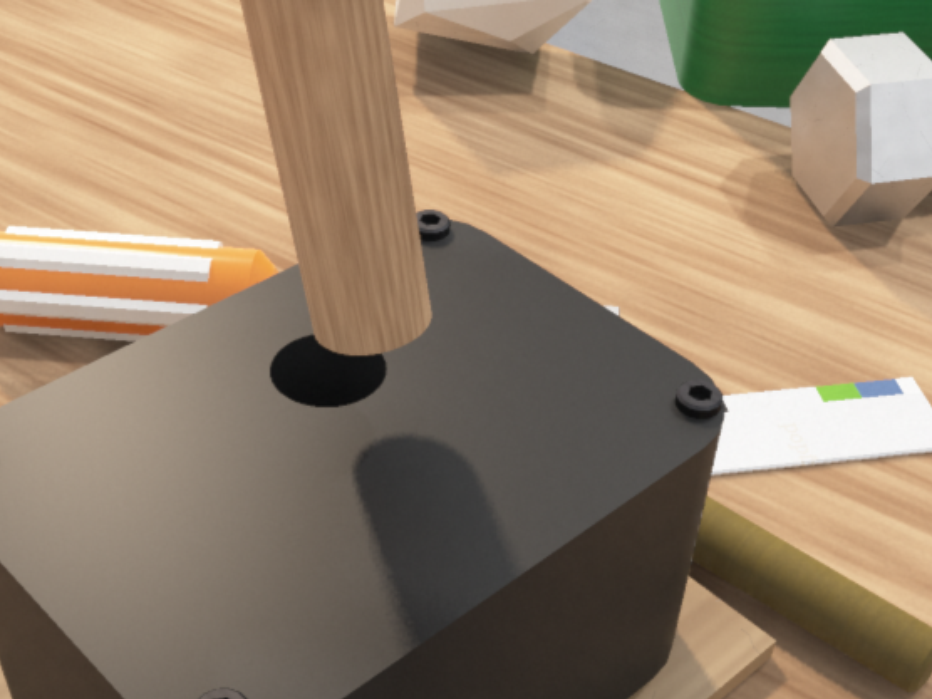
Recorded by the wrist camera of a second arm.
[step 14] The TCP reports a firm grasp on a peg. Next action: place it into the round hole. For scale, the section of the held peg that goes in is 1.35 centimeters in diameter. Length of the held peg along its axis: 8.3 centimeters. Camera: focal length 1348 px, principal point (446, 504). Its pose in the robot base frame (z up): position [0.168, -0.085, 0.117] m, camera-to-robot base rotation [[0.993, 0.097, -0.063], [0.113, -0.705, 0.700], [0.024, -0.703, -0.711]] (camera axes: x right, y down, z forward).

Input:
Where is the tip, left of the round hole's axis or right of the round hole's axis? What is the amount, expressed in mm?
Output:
5.3 mm right

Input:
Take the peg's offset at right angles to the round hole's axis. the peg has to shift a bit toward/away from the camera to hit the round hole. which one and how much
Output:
away, 5.9 mm

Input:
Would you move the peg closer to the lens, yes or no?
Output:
No

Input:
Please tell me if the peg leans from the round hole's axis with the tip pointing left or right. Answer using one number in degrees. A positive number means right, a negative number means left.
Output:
8

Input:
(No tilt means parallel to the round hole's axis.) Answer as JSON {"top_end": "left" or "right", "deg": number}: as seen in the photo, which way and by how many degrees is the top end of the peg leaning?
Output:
{"top_end": "left", "deg": 8}

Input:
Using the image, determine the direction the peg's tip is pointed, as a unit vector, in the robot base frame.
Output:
[0.16, -0.07, -0.99]

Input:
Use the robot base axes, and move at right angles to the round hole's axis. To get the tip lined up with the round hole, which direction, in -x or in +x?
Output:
-x

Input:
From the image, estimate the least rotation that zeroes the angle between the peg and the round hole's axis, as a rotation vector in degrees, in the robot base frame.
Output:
[4, 9, 0]

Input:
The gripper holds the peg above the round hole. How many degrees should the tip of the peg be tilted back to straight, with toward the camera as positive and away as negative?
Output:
-6°

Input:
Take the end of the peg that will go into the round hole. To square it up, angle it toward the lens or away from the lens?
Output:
Away from the lens

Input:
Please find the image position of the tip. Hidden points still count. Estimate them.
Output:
(372, 321)

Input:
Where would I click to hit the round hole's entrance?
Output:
(328, 369)

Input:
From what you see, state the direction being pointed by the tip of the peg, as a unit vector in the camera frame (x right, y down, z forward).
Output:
[0.12, 0.76, 0.64]

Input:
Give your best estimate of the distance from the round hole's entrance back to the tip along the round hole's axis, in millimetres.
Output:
11.6

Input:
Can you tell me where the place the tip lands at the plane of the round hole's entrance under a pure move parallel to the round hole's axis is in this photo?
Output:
(374, 399)

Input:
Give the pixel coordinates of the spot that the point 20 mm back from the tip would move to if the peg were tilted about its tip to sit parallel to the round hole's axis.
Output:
(369, 164)
